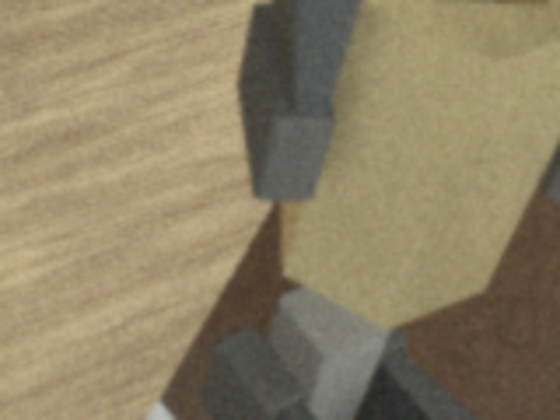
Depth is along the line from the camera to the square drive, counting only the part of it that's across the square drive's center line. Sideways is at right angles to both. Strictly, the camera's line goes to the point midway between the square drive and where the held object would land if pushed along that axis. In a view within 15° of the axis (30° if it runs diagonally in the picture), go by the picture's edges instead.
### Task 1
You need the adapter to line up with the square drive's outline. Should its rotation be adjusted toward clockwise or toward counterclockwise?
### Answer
It should be adjusted toward counterclockwise.
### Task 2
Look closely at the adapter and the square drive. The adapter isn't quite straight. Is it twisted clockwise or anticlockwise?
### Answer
clockwise
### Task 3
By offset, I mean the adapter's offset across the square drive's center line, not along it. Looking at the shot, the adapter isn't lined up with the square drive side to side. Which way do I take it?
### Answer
Left
